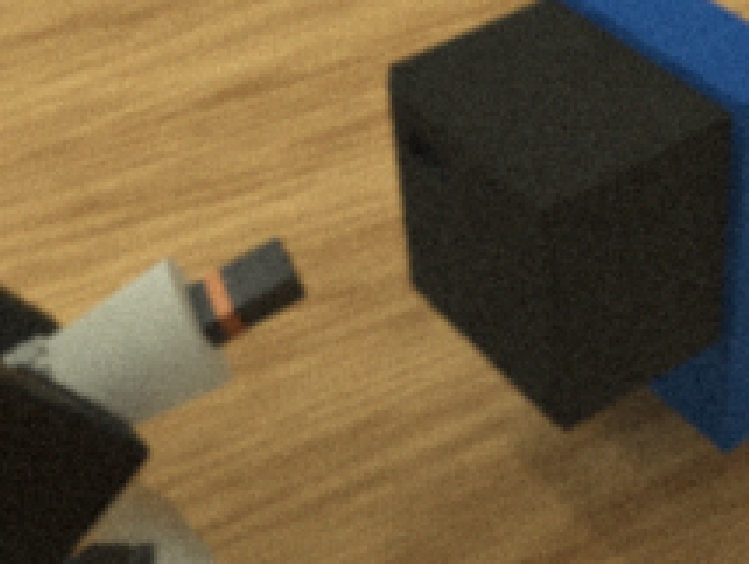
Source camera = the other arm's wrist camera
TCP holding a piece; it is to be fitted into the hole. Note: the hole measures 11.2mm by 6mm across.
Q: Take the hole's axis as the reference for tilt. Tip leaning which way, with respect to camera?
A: Toward the camera.

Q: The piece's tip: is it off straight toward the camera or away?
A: Toward, by 21°.

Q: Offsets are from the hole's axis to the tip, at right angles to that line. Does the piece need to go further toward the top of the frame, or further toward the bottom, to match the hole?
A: Further toward the top

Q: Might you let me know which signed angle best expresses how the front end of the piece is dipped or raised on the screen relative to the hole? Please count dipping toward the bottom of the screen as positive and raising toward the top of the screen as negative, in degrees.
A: -4°

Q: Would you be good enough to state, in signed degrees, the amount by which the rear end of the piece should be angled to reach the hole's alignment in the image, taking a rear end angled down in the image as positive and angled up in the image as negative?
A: -4°

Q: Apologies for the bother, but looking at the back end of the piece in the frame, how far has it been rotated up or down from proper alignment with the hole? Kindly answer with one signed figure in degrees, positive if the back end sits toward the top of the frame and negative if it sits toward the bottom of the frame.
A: -4°
